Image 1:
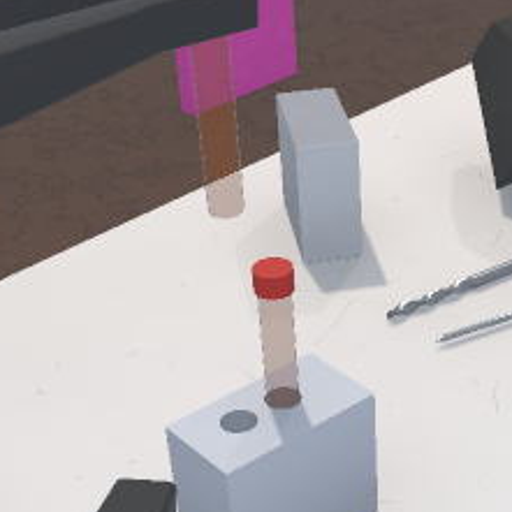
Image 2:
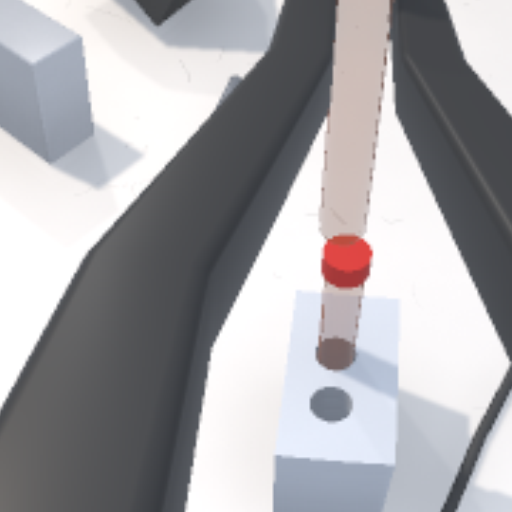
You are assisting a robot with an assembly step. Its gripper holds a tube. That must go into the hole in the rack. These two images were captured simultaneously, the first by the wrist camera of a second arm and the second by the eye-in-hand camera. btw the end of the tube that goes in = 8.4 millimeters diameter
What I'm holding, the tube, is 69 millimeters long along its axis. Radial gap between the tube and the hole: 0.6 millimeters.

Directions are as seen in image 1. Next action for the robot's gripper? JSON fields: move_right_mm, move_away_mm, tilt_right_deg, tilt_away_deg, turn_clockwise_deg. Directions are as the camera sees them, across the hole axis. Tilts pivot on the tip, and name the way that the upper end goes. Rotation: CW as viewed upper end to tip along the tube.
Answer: {"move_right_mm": -2.3, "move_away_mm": -3.5, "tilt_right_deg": 0, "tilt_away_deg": 0, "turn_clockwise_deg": 0}
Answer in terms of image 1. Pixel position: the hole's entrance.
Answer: (238, 421)
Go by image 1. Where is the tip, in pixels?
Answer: (226, 210)
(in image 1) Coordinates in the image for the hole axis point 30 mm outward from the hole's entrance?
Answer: (227, 320)
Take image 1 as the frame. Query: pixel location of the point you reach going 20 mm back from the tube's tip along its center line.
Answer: (218, 128)
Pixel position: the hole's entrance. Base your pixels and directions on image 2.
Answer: (331, 404)
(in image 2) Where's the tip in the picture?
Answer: (342, 230)
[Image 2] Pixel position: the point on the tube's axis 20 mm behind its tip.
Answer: (350, 151)
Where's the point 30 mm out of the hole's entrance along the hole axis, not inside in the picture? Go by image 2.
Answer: (340, 331)
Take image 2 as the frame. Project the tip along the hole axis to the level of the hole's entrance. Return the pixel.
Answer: (325, 389)
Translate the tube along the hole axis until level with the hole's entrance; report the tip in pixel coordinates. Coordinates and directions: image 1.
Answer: (246, 412)
